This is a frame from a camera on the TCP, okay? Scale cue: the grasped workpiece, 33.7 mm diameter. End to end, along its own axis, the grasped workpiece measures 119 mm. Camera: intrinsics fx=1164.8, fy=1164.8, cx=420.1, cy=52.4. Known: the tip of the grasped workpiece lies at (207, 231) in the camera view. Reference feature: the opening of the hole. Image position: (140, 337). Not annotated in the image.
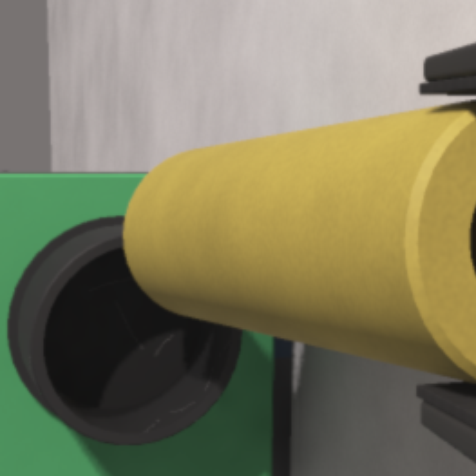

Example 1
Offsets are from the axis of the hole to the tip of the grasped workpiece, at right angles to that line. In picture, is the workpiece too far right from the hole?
Yes
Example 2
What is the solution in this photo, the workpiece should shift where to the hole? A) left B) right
A
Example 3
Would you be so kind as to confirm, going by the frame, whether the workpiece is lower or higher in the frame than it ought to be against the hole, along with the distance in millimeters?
Higher, 21.0 mm
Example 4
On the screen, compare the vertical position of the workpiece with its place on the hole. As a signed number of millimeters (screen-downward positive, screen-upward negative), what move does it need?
+21.0 mm
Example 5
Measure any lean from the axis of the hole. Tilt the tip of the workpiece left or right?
Right
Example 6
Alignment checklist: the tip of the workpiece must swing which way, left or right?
right
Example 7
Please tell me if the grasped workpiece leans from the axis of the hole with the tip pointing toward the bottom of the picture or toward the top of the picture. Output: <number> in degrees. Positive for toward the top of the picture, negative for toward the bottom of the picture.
-3
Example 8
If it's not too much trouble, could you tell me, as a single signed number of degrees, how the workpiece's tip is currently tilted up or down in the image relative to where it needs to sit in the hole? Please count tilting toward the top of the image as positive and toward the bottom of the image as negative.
-3°
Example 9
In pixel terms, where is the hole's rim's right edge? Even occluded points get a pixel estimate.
(231, 332)
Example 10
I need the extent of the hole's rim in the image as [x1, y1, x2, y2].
[43, 244, 230, 433]
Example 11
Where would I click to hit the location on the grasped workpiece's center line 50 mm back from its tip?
(303, 234)
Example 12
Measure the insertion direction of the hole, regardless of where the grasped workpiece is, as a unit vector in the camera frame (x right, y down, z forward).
[-0.40, 0.08, 0.91]
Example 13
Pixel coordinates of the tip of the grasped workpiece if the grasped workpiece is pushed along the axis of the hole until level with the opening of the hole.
(200, 230)
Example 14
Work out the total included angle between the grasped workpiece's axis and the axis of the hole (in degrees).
5°
